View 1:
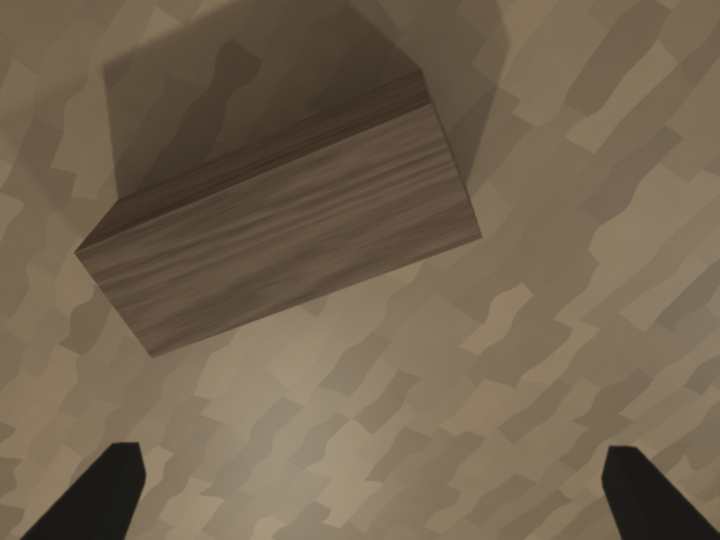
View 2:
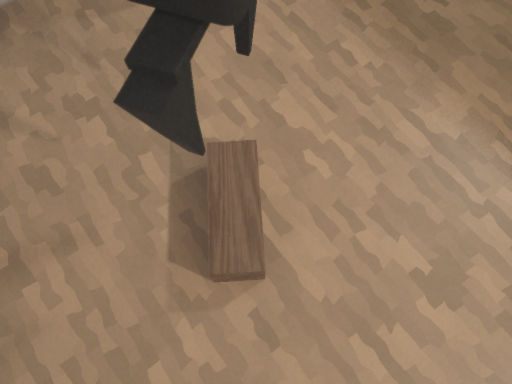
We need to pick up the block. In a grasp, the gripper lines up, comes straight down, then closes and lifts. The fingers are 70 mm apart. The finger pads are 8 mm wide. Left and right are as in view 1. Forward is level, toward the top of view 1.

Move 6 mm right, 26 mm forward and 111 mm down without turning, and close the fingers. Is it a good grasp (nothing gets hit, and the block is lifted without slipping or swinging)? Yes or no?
No

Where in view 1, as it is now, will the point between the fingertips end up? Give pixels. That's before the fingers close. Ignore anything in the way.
(394, 95)

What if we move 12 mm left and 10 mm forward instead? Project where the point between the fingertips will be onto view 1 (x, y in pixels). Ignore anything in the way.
(287, 409)

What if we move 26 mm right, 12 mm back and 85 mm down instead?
(468, 258)

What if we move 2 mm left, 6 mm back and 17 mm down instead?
(362, 409)

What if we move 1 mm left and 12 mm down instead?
(363, 405)
